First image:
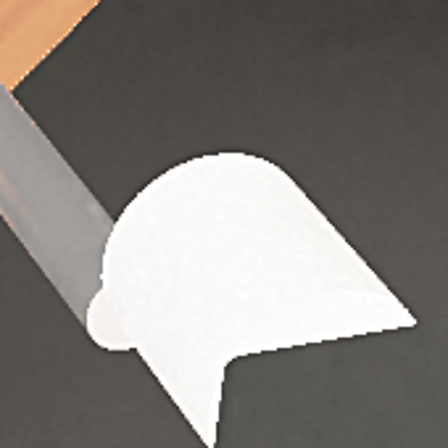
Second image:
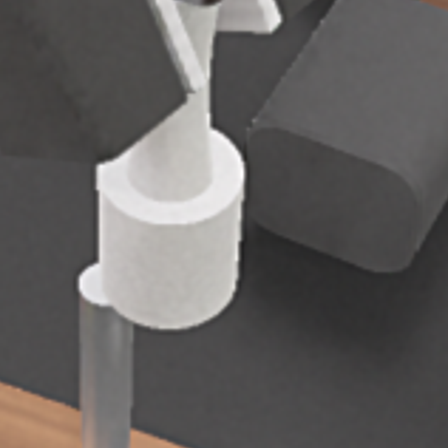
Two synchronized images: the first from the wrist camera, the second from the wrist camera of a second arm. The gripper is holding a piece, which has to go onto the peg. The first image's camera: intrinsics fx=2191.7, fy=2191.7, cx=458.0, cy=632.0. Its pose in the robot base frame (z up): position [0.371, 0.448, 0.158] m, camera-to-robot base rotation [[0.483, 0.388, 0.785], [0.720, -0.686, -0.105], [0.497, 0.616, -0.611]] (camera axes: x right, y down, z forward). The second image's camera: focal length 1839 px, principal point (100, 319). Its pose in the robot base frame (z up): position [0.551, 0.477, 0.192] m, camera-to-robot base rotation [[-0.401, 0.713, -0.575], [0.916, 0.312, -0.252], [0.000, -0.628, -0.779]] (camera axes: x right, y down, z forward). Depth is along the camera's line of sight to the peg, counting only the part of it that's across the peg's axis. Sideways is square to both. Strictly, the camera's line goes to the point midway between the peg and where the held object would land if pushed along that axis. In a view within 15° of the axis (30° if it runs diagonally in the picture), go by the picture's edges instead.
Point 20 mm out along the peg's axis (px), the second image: (107, 129)
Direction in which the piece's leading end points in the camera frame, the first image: [-0.49, -0.62, 0.61]
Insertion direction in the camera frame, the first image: [-0.50, -0.62, 0.61]
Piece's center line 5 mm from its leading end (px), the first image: (243, 300)
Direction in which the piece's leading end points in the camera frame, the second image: [0.01, 0.63, 0.78]
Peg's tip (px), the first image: (128, 311)
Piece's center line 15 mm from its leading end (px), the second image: (170, 162)
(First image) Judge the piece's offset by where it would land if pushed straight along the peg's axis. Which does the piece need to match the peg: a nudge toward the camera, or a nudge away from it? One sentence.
It needs a nudge away from the camera.
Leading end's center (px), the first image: (204, 251)
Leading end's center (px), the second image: (167, 278)
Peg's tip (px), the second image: (106, 283)
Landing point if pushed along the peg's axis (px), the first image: (187, 231)
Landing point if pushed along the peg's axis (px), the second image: (167, 293)
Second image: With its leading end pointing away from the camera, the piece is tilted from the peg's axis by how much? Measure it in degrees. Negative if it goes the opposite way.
0
